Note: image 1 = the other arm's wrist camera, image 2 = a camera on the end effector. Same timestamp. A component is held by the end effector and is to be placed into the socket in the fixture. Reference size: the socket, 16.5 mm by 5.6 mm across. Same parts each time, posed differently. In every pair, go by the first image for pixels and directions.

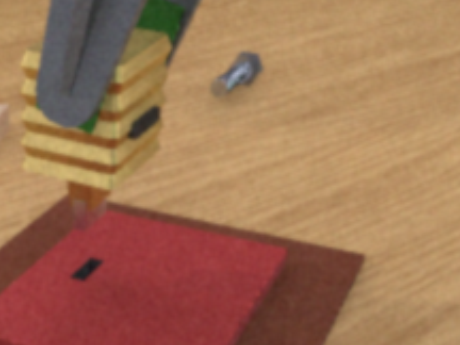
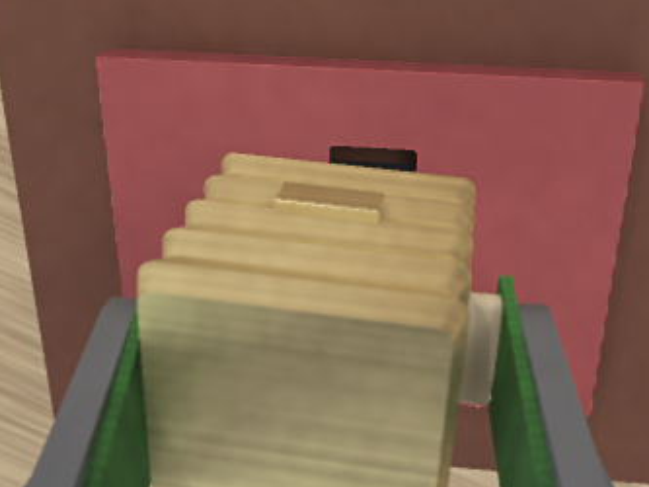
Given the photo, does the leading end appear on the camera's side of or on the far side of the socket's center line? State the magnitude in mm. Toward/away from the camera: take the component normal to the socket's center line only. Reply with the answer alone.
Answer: 0 mm

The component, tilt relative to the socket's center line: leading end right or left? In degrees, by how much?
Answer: 0°

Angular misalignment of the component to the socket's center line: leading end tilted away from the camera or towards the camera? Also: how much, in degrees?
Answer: away, 3°

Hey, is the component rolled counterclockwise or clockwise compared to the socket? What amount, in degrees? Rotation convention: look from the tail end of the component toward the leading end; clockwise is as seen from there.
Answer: clockwise, 2°

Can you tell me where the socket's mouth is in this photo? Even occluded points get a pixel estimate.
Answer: x=87, y=269

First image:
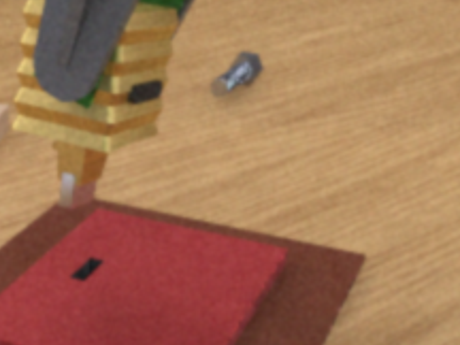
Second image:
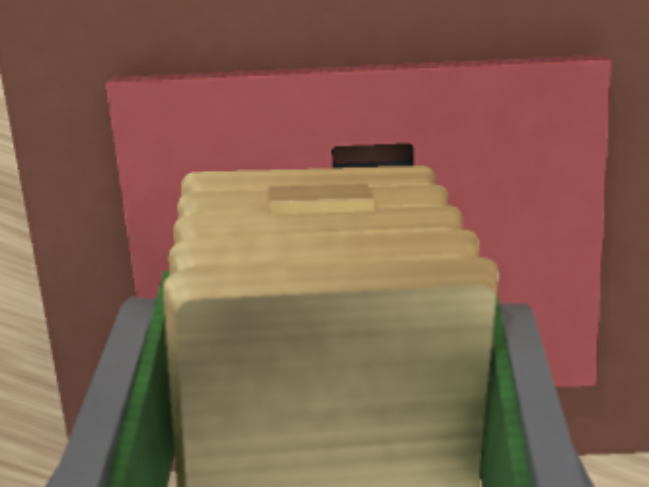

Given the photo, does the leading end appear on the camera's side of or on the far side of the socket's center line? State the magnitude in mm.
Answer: camera's side, 12 mm

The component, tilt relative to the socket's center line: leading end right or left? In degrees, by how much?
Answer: left, 6°

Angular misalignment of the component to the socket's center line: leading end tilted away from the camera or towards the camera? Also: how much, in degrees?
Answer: towards, 6°

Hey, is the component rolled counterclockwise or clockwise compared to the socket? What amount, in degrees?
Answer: clockwise, 4°

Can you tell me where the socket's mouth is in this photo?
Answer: x=87, y=269

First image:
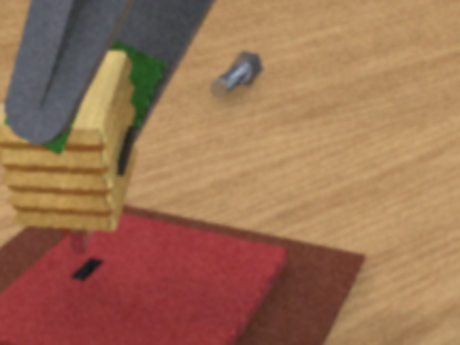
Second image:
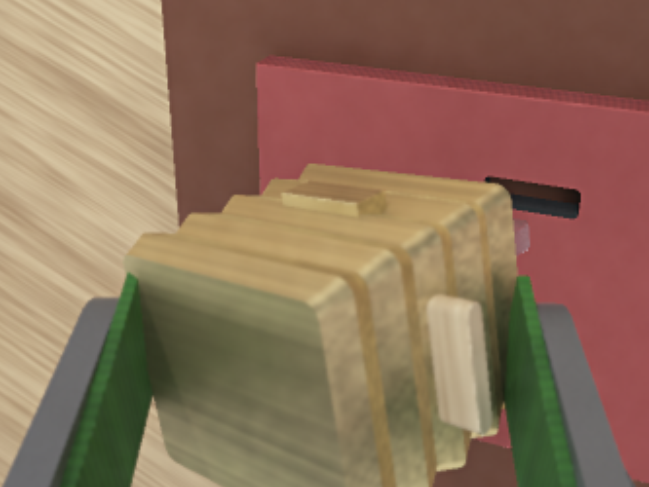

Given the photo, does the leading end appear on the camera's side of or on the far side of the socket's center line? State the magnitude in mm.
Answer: camera's side, 4 mm

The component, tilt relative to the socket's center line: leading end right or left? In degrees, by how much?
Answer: right, 8°

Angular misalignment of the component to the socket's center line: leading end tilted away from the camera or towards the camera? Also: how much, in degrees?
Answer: away, 19°

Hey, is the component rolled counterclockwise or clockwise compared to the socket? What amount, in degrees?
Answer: counterclockwise, 11°

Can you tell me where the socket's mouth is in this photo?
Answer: x=87, y=269

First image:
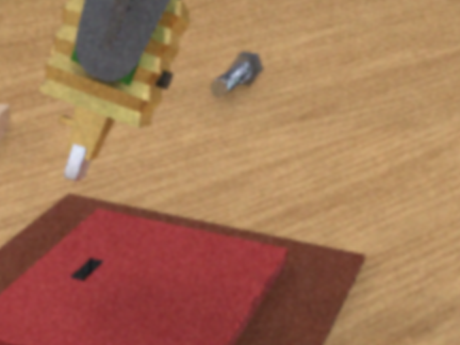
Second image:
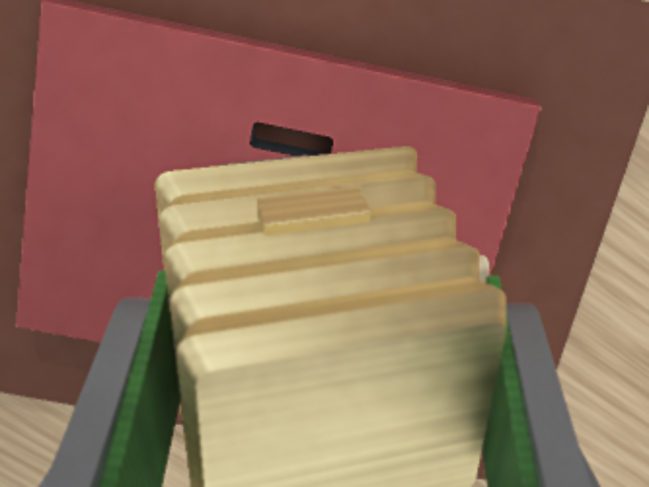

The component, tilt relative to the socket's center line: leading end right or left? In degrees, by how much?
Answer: left, 17°

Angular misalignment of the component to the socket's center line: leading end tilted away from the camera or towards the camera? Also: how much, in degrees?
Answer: towards, 13°

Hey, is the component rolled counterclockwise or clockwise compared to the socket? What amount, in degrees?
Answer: counterclockwise, 11°

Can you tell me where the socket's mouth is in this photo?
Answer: x=87, y=269

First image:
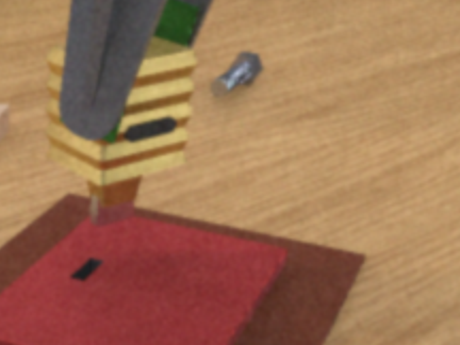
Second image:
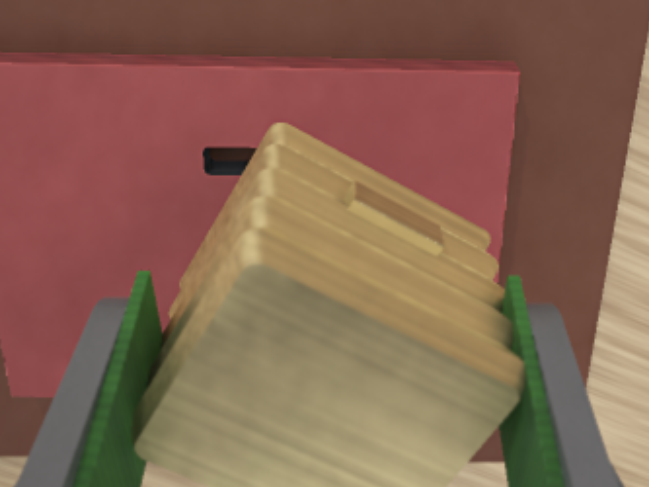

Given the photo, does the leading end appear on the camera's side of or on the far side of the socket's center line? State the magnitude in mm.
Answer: far side, 14 mm

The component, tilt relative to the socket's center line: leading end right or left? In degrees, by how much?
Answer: right, 1°

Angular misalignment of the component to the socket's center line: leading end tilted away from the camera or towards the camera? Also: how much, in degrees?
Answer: 0°

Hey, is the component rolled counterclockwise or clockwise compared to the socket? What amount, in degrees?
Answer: clockwise, 29°

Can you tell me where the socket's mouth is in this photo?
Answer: x=87, y=269
